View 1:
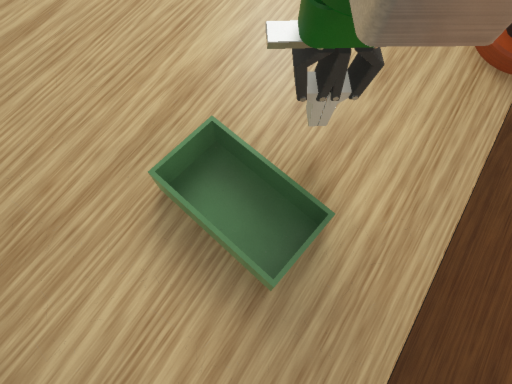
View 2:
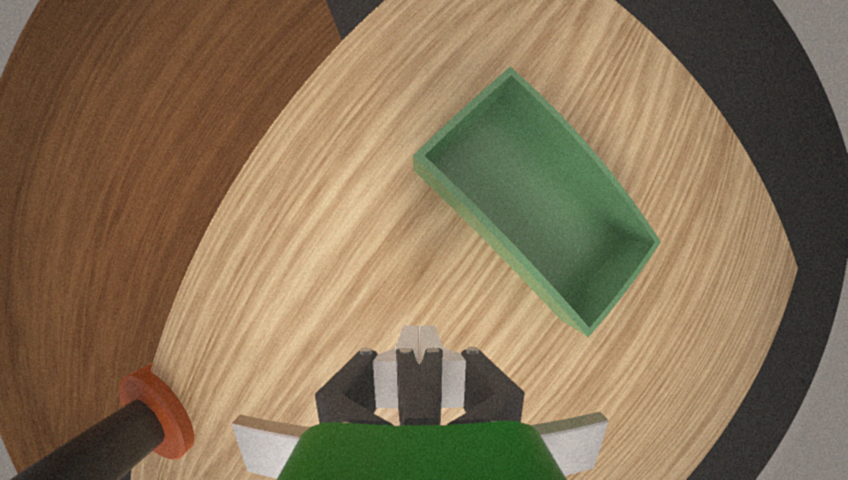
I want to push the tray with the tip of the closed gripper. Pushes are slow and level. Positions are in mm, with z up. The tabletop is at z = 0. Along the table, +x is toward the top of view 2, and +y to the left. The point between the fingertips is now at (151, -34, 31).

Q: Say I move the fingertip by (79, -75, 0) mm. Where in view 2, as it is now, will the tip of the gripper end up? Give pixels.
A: (561, 192)

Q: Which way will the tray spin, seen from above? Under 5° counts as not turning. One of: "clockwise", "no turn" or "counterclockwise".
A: no turn

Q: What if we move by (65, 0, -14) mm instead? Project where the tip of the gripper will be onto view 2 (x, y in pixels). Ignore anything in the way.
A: (418, 218)

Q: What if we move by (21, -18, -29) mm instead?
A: (448, 293)

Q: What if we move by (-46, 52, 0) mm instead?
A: (329, 412)
